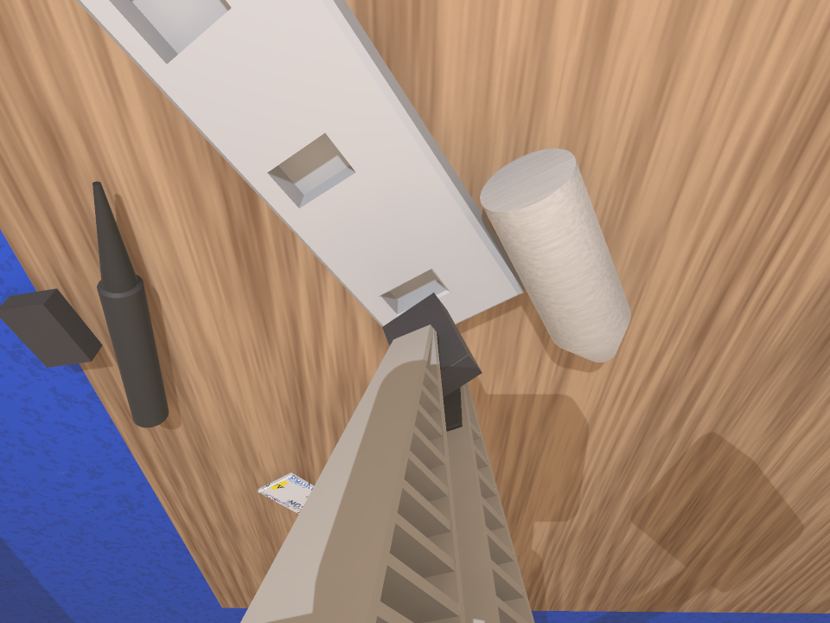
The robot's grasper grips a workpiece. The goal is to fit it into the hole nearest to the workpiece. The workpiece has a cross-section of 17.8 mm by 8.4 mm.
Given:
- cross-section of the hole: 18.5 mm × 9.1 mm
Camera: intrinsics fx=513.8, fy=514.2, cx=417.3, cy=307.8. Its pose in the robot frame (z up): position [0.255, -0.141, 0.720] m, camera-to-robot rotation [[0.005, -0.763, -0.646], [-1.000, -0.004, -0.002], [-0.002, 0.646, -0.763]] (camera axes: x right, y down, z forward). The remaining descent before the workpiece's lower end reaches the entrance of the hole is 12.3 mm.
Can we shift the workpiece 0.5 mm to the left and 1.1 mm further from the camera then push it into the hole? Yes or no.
No. Tilt the workpiece's tail end 17° to the left and 3° further from the camera, pivoting on its tip. Turn it 3° anticlockwise, as seen from its tail end. Then make that move, and guide it straight in.
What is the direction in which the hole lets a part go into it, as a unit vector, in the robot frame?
[0.00, 0.00, -1.00]
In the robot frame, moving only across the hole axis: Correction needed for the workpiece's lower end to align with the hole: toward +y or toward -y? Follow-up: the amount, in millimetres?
0.5 mm +y
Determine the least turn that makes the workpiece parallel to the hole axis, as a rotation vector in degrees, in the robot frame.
[-17, -3, 0]
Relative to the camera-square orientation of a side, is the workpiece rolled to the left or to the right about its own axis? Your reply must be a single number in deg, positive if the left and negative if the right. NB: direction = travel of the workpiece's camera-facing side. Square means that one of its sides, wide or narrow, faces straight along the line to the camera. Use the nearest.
11
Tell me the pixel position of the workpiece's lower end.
[415, 318]
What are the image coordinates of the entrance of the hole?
[413, 294]
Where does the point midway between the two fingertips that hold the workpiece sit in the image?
[429, 354]
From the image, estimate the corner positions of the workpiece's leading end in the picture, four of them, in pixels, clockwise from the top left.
[382, 326], [433, 292], [447, 310], [397, 343]
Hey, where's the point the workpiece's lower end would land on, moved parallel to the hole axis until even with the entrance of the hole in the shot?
[415, 291]
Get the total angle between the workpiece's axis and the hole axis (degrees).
17
